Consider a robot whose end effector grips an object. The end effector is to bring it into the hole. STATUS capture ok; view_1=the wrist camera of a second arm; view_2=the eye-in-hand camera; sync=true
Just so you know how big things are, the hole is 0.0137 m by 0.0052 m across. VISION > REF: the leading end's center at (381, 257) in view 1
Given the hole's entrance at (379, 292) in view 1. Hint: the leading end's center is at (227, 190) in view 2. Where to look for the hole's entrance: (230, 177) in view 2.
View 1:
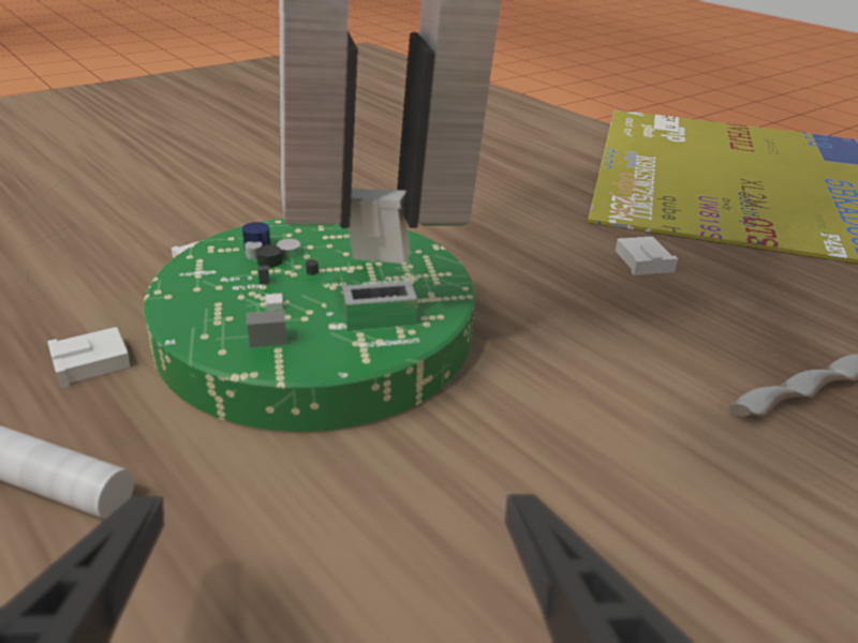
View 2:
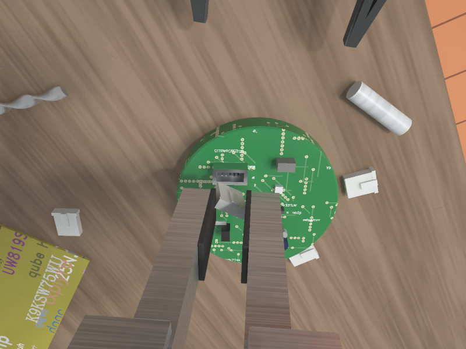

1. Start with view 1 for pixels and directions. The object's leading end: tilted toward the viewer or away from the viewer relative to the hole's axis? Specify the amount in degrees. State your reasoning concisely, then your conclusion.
Leading end at (381, 257)
10 mm back along its center line: (376, 220)
If it were straight, that would be at (381, 219)
The difference has a component of 0.4 px toward the viewer
At about 1.86 px/mm, that's 0.4 / 1.86 = 0.2 mm
Its rear end leans asin(0.2 / 10) = 1° that way, so its leading end points away from the viewer
Answer: 1° away

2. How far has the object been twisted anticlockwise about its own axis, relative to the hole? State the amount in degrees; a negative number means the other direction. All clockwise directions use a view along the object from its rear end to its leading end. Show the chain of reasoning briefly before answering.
Across its leading end, its midline runs from (356, 255) to (407, 259)
Matched to the hole, that would run from (355, 262) to (408, 252)
So it's rolled about 29° clockwise
Answer: -29

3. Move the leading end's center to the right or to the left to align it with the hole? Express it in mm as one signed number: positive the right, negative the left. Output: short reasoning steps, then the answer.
Leading end at (381, 257), hole at (379, 292)
Gap along the axis ≈ 8.4 mm
Pushed straight in, it lands at (381, 287)
Its miss has a component of 2.4 px to the right
Scale that way ≈ 4.05 px/mm
Offset = 2.4 / 4.05 = 0.6 mm
Answer: -0.6

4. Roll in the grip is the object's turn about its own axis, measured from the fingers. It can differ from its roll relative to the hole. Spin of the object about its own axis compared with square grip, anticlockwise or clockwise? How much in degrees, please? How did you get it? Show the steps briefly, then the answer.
Across its leading end, its midline runs from (356, 255) to (407, 259)
Square in the fingers, that would run from (355, 262) to (408, 252)
So it's rolled about 29° clockwise
Answer: 29° clockwise

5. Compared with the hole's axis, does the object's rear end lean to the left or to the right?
left

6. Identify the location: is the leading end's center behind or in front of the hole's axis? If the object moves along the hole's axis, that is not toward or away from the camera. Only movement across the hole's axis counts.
behind

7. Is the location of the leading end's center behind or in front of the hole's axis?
behind
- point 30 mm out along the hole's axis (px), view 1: (379, 177)
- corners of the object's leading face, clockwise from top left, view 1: (360, 250), (410, 254), (404, 264), (353, 260)
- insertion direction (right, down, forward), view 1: [-0.04, 0.83, 0.55]
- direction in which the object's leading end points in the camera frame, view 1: [0.08, 0.82, 0.57]
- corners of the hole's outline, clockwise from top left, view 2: (216, 172), (244, 173), (243, 182), (216, 181)
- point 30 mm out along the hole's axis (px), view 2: (229, 211)
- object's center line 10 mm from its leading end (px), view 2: (230, 201)
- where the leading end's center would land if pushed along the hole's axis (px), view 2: (228, 181)
